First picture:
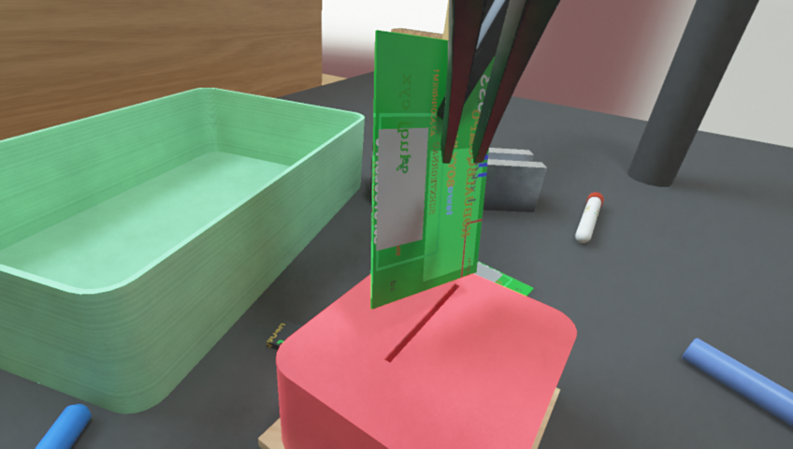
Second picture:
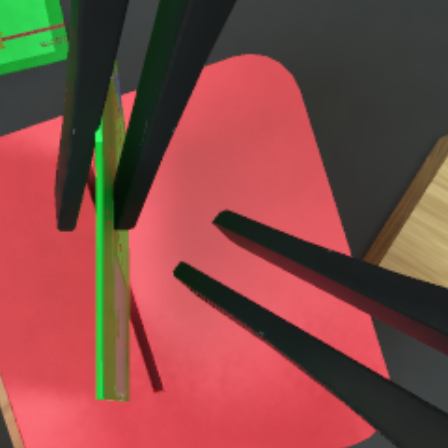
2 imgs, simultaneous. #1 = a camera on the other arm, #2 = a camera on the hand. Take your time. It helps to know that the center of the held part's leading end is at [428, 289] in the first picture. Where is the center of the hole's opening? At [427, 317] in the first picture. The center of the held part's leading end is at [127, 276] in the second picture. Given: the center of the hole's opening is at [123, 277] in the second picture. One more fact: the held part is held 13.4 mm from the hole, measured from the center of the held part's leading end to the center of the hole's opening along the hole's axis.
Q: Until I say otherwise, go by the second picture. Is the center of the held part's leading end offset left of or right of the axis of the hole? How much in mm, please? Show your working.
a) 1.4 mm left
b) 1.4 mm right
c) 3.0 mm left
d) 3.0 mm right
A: Tip at [127, 276], hole at [123, 277]
Gap along the axis ≈ 13.4 mm
Pushed straight in, it lands at [117, 279]
Its miss has a component of 6.0 px left
Scale that way ≈ 4.35 px/mm
Offset = 6.0 / 4.35 = 1.4 mm
=> a
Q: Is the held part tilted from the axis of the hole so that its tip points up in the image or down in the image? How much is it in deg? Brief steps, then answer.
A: Tip at [127, 276]
50 mm back along its center line: [115, 232]
If it were straight, that would be at [182, 259]
The difference has a component of 27.6 px up in the image
At about 6.29 px/mm, that's 27.6 / 6.29 = 4.4 mm
Its back end leans asin(4.4 / 50) = 5° that way, so its tip points down in the image
=> down, 5°
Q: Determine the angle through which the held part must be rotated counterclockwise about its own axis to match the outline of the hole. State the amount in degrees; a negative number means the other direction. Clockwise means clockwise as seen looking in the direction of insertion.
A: 18
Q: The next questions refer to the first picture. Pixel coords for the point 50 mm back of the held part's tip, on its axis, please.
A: [437, 155]
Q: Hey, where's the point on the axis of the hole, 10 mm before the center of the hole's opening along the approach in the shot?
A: [430, 297]
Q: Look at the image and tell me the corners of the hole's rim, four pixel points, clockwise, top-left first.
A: [455, 283], [460, 285], [390, 361], [385, 358]
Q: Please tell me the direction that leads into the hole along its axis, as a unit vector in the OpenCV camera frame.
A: [-0.09, 0.86, 0.51]
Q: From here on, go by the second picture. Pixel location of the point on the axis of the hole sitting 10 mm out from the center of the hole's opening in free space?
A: [130, 275]
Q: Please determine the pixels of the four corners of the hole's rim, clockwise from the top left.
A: [81, 165], [91, 162], [164, 388], [155, 391]
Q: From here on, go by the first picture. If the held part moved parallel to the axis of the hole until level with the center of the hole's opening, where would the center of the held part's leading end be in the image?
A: [424, 316]
